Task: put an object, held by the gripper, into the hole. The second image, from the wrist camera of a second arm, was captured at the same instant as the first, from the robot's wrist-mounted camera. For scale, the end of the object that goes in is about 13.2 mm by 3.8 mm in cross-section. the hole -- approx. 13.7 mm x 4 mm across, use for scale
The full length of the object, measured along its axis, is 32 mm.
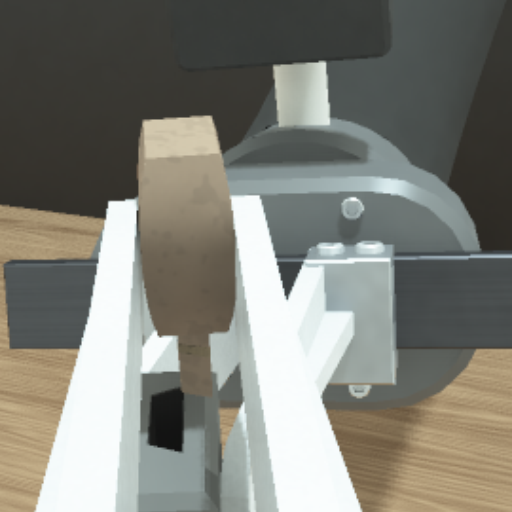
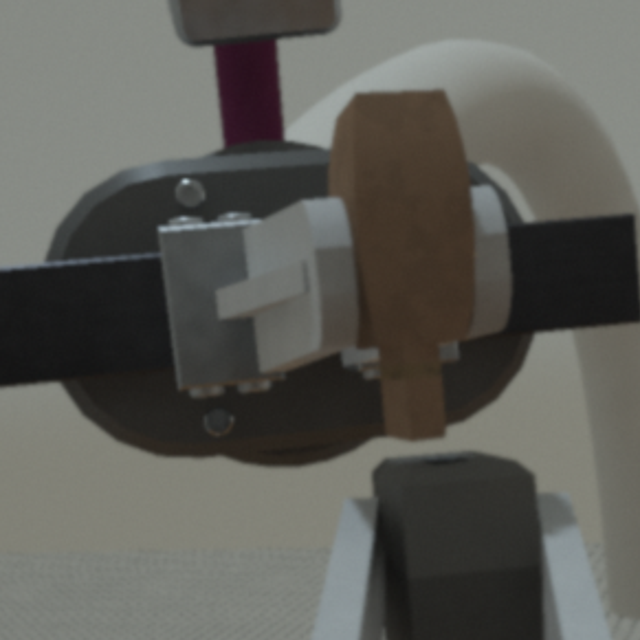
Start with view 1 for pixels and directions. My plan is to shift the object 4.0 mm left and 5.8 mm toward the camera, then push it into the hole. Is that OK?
Not yet. Turn the object 4 degrees clockwise, as seen from its back end. Then make that move, and guide it straight in.
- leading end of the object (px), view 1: [194, 371]
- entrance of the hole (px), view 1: [166, 418]
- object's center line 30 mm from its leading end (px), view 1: [180, 152]
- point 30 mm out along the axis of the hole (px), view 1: [147, 199]
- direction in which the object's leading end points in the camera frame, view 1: [0.06, 0.91, 0.41]
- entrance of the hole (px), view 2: [445, 459]
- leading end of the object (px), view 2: [416, 437]
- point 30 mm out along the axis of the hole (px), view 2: [422, 165]
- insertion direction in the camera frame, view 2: [0.08, 0.99, 0.10]
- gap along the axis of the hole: 2.8 mm
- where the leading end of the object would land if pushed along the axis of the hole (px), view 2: [419, 465]
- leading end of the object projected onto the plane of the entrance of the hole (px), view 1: [195, 389]

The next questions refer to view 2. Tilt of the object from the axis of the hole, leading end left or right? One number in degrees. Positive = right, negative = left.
0
